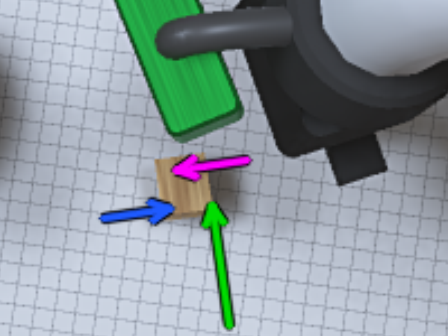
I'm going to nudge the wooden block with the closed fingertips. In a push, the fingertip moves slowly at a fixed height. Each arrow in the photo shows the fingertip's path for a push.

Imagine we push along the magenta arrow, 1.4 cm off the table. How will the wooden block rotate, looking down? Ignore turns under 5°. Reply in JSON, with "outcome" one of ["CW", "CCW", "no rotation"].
{"outcome": "CCW"}
